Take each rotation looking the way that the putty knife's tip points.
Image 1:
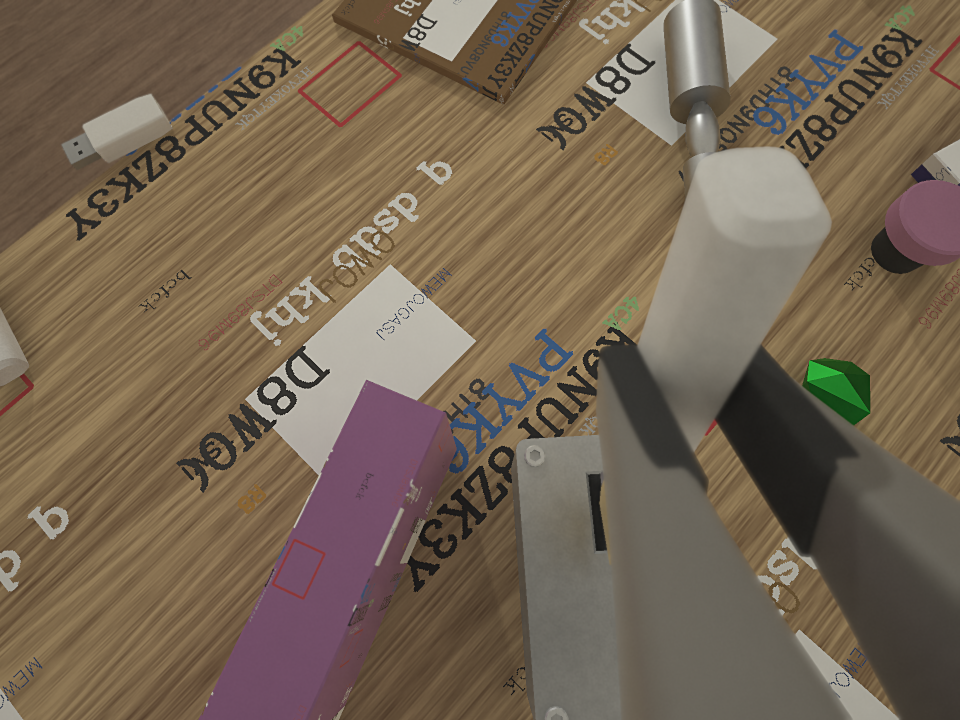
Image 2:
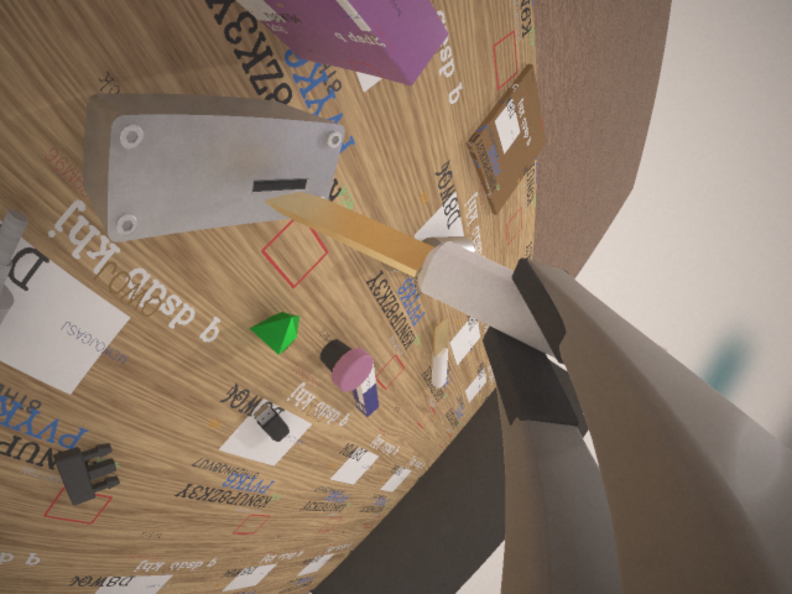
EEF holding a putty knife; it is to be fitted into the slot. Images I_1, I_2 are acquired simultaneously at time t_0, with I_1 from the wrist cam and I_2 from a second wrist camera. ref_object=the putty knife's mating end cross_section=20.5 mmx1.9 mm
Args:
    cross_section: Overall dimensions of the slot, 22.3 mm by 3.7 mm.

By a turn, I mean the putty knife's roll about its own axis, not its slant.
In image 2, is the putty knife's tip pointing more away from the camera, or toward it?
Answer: away
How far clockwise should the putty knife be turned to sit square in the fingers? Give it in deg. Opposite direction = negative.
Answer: 0
